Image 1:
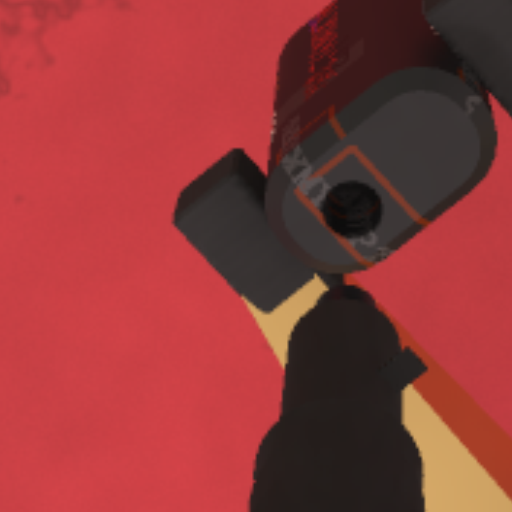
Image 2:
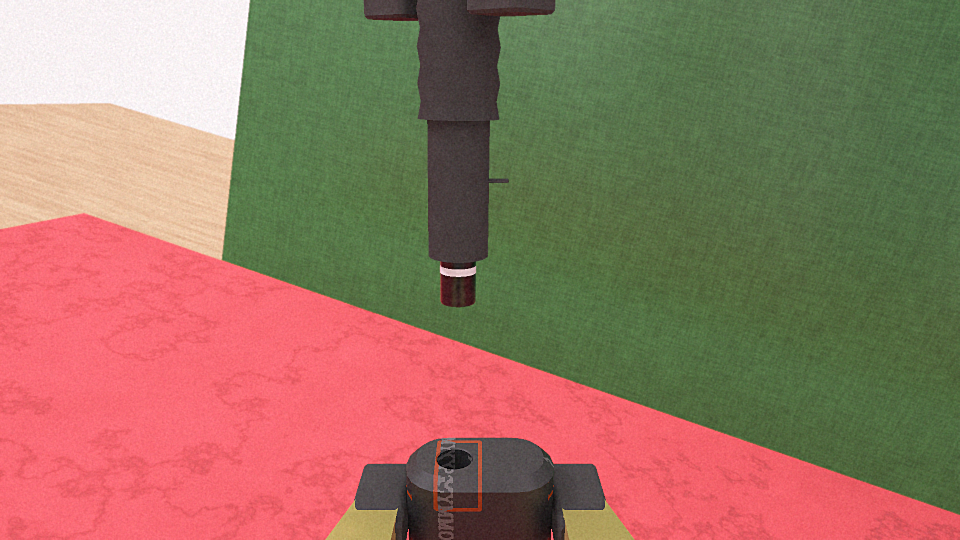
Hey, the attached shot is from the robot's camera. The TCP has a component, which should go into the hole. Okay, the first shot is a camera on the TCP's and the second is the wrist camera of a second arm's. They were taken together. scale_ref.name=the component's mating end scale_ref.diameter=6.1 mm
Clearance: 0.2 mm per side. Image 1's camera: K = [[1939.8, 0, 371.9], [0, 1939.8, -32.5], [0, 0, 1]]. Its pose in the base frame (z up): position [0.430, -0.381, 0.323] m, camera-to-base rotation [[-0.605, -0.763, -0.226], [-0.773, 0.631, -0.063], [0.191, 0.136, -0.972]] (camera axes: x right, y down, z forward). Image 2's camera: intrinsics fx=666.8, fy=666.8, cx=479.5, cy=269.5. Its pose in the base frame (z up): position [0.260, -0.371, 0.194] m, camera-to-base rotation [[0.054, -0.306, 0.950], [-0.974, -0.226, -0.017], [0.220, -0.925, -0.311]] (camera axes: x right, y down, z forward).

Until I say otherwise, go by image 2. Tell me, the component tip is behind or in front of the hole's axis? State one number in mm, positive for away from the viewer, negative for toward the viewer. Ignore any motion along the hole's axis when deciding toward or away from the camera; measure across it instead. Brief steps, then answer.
Image 2: leading end at [458, 301], hole at [454, 458]
Image 1: leading end at [346, 313], hole at [352, 210]
Let g be the gap along the axis, d the offset away from image 2's camera, and s the offset to the right in image 2
s ≈ 1.0 mm
In image 2 it looks 25.9 mm out along the axis: 0.83 g + 0.55 d = 25.9
In image 1 it looks 9.5 mm out along the axis: 0.39 g - 0.68 d - 0.62 s = 9.5
Solving: g = 29.8 mm, d = 2.2 mm
Answer: +2.2
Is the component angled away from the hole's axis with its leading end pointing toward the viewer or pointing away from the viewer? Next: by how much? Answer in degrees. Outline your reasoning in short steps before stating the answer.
If it were straight, the component would be seen about 69° from end-on
It's seen about 72° from end-on
Its back end leans 72 - 69 = 3° away from the viewer, so its leading end points toward the viewer
Answer: toward, 3°
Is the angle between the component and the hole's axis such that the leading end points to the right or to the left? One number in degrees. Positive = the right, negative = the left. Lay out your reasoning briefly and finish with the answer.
Leading end at [458, 301]
30 mm back along its center line: [458, 123]
If it were straight, that would be at [456, 124]
The difference has a component of 2.5 px to the right
At about 6.28 px/mm, that's 2.5 / 6.28 = 0.4 mm
Its back end leans asin(0.4 / 30) = 1° that way, so its leading end points to the left
Answer: -1
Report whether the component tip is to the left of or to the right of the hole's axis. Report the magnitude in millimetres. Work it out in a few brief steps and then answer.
Leading end at [458, 301], hole at [454, 458]
Gap along the axis ≈ 29.7 mm
Pushed straight in, it lands at [459, 451]
Its miss has a component of 5.3 px to the right
Scale that way ≈ 5.43 px/mm
Offset = 5.3 / 5.43 = 1.0 mm
Answer: right, 1.0 mm
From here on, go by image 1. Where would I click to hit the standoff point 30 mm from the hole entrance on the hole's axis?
[354, 337]
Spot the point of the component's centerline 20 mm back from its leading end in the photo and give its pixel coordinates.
[341, 412]
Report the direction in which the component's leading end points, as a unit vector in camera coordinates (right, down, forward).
[0.01, -0.23, 0.97]
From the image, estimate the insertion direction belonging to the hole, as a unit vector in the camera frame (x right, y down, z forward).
[-0.02, -0.27, 0.96]
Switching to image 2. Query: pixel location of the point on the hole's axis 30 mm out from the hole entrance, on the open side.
[452, 304]
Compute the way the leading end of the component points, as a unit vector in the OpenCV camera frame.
[-0.01, 0.96, 0.26]
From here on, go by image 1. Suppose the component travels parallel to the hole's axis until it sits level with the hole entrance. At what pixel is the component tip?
[345, 190]
